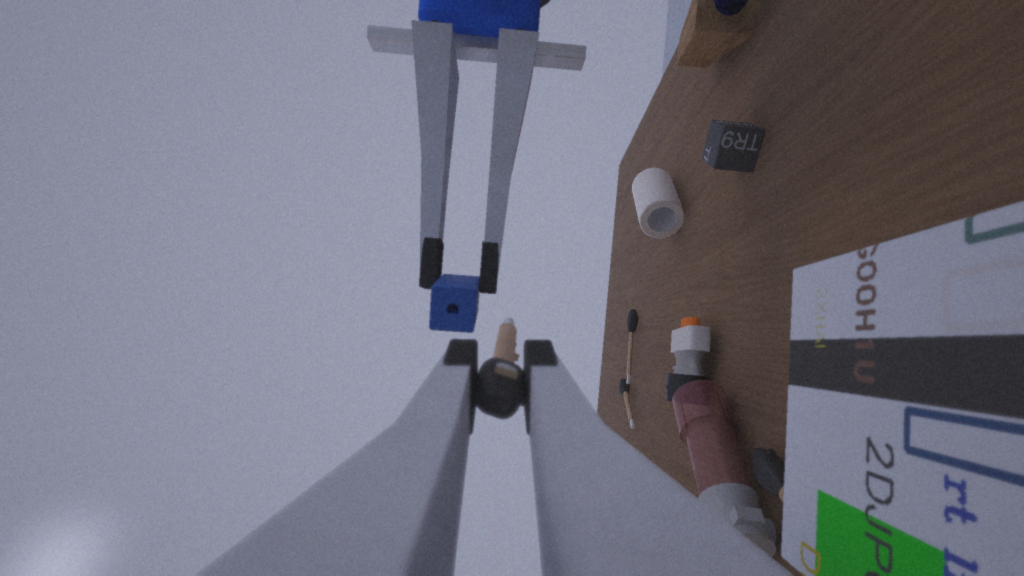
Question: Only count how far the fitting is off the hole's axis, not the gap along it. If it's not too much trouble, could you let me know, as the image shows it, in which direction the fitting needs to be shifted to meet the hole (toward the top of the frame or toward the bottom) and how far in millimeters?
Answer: Toward the top of the frame, 3.7 mm

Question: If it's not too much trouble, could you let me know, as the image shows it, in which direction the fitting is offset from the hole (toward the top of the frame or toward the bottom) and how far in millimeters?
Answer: Toward the bottom of the frame, 3.7 mm

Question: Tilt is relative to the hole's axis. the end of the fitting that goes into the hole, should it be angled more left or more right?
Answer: left

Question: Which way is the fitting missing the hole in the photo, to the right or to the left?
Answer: It's missing it to the right.

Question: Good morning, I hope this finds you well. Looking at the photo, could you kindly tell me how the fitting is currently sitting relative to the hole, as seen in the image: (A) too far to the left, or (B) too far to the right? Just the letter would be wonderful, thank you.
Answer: B

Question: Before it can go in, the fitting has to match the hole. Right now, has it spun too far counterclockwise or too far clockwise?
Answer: clockwise

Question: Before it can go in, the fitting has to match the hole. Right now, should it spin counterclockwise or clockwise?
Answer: counterclockwise

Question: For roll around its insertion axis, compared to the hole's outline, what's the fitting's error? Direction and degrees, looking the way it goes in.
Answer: Clockwise 14°
